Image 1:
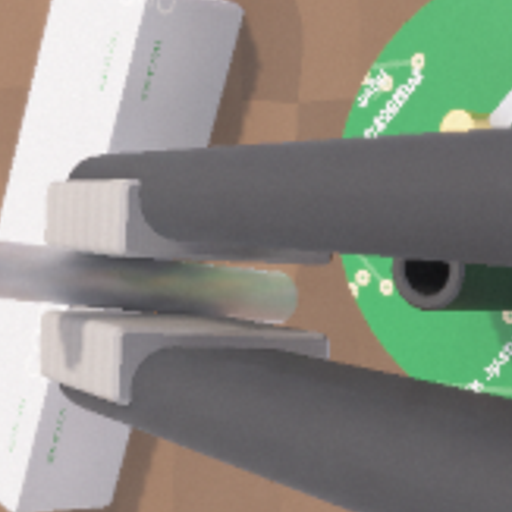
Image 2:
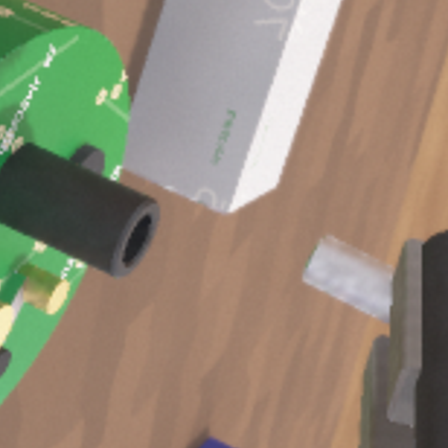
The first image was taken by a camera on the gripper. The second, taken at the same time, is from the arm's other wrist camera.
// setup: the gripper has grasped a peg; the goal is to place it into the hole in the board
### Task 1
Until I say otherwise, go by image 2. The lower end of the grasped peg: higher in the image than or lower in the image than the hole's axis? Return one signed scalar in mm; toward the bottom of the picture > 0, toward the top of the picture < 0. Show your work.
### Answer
Tip at (313, 256), hole at (139, 239)
Gap along the axis ≈ 17.4 mm
Pushed straight in, it lands at (167, 190)
Its miss has a component of 57.0 px toward the top of the picture
Scale that way ≈ 9.57 px/mm
Offset = 57.0 / 9.57 = 6.0 mm
So: -6.0
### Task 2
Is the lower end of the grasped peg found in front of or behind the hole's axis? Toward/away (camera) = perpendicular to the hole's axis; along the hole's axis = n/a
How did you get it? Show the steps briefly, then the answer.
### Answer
Image 2: tip at (313, 256), hole at (139, 239)
Image 1: tip at (279, 298), hole at (424, 269)
Let g be the gap along the axis, d the offset away from image 2's camera, and s the offset downward in image 2
s ≈ -6.0 mm
In image 2 it looks 16.9 mm out along the axis: 0.95 g + 0.32 d + 0.01 s = 16.9
In image 1 it looks 3.5 mm across the axis (down is positive): -0.66 d - 0.75 s = 3.5
Solving: g = 17.3 mm, d = 1.5 mm
So: behind
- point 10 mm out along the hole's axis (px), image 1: (365, 267)
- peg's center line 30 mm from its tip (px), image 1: (64, 276)
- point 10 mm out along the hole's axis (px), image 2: (222, 278)
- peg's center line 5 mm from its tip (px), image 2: (356, 277)
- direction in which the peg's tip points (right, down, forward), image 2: [-0.89, -0.43, 0.15]
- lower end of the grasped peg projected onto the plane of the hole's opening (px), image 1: (385, 299)
